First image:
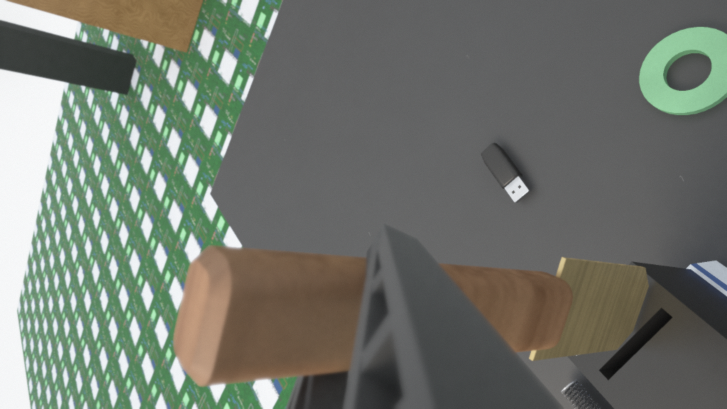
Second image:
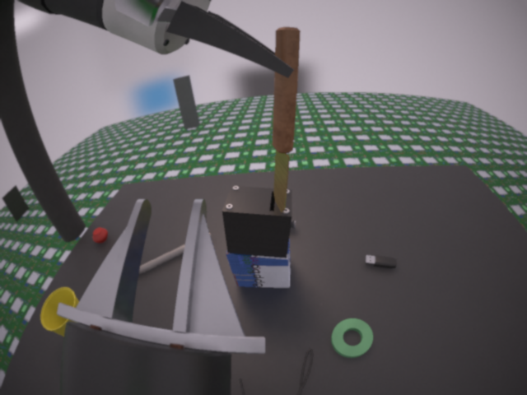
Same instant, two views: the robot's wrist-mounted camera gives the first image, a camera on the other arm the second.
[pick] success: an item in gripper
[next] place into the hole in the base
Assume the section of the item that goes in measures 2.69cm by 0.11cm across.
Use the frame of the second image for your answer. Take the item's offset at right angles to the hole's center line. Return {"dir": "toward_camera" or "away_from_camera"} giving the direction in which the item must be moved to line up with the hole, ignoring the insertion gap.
{"dir": "away_from_camera"}
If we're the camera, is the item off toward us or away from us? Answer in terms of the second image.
toward us
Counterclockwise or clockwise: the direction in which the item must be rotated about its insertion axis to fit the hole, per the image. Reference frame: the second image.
clockwise
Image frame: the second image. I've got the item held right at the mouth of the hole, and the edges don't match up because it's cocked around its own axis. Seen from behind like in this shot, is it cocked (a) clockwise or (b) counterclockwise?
b
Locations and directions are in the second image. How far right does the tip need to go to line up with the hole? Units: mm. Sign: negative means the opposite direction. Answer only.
-5.5
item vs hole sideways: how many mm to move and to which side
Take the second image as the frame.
5.5 mm, left
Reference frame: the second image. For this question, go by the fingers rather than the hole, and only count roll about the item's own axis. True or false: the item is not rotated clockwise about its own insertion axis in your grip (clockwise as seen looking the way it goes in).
True
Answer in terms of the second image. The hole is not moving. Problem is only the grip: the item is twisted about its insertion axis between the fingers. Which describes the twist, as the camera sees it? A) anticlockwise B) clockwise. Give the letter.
A
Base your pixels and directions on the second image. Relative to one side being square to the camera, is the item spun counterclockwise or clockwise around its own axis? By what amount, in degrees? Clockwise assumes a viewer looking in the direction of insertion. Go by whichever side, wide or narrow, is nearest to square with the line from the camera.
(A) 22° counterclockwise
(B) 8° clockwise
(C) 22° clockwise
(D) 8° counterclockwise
A
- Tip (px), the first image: [640, 308]
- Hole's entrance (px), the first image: [634, 345]
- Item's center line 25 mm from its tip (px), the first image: [603, 308]
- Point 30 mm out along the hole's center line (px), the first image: [588, 350]
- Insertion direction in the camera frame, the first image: [0.78, 0.13, 0.62]
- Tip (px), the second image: [278, 207]
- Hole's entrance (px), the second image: [272, 200]
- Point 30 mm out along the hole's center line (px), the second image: [274, 172]
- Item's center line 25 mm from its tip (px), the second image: [280, 183]
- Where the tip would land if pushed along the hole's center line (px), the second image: [278, 208]
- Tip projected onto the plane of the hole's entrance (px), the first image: [641, 308]
